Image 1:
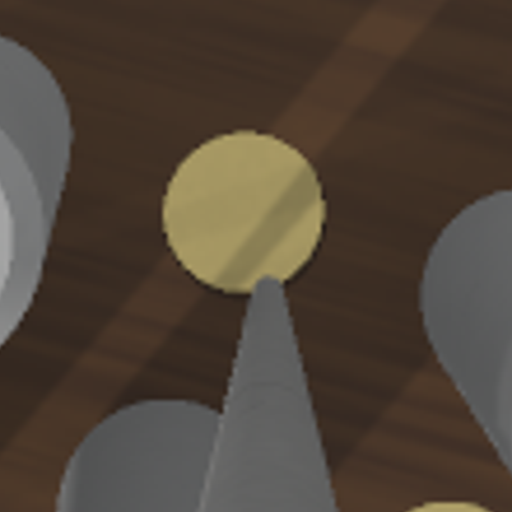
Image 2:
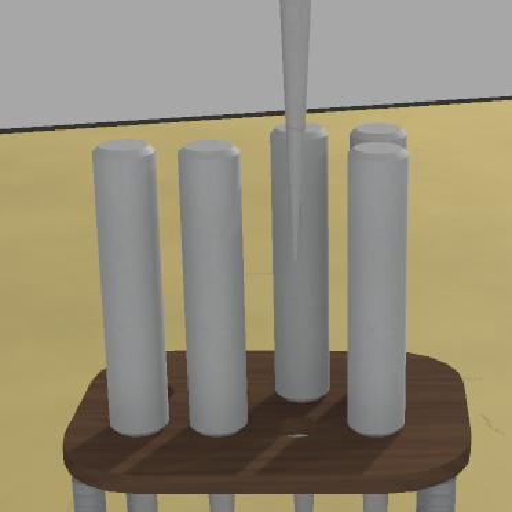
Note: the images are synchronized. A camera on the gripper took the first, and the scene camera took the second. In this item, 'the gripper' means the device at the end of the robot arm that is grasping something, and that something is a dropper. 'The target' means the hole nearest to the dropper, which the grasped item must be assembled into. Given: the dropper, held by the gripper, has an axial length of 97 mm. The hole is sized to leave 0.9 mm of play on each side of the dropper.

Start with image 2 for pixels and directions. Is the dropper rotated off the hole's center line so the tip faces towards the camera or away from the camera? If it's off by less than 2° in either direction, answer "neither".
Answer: Towards

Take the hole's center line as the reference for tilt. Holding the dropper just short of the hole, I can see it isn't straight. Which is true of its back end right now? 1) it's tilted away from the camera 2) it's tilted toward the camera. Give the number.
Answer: 1

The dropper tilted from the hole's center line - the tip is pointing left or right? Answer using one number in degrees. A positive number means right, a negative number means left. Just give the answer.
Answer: -1
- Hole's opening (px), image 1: [245, 216]
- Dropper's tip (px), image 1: [268, 290]
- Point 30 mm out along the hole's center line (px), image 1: [268, 289]
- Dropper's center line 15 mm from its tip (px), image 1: [268, 386]
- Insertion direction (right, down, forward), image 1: [-0.04, 0.14, 0.99]
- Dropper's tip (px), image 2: [295, 259]
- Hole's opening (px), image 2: [297, 426]
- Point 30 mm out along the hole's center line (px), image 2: [295, 258]
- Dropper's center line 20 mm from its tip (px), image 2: [295, 135]
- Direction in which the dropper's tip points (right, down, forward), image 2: [-0.02, 0.98, 0.22]
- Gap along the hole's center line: 29.9 mm
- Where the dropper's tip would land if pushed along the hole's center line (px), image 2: [297, 426]
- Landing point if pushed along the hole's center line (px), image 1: [244, 218]
